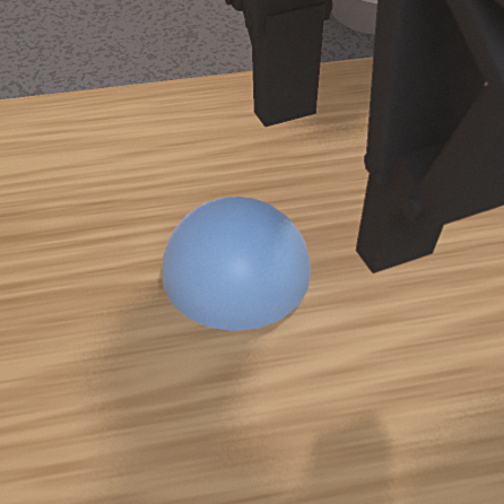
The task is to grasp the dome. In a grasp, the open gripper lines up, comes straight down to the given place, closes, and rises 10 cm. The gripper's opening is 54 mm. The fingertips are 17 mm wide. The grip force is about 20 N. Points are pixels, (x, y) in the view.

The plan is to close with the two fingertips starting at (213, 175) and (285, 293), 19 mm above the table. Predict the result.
It slips out of the fingers as they lift.
